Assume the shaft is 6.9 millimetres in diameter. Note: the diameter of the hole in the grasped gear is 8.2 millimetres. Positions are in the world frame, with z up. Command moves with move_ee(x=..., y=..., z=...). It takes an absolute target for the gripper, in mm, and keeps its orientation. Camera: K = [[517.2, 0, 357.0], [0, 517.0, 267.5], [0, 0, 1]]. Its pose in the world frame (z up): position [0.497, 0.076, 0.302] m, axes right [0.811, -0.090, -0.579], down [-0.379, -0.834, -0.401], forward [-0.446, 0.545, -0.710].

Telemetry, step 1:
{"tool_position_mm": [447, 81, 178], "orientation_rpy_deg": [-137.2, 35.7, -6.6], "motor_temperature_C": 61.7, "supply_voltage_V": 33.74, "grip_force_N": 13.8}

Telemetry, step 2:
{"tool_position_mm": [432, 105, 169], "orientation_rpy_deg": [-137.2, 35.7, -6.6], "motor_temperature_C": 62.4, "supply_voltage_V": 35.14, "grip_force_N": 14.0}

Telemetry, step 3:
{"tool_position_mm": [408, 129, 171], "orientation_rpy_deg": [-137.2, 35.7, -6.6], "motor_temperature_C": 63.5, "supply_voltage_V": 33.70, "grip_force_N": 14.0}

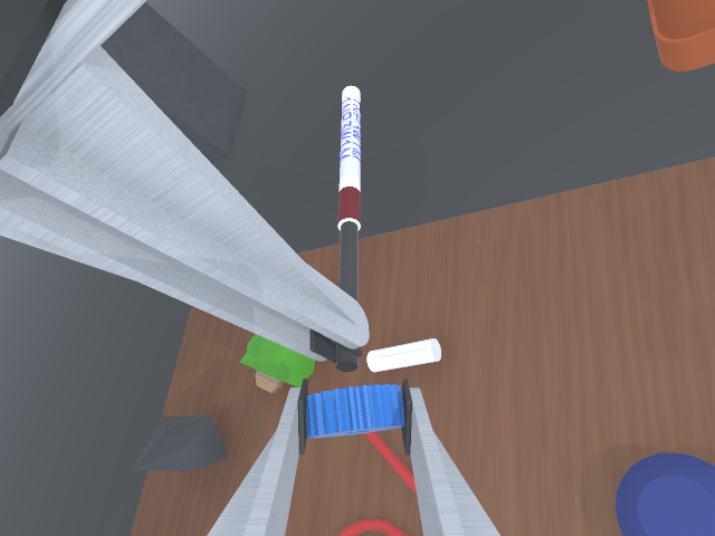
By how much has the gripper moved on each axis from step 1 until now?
[-39, 48, -7]
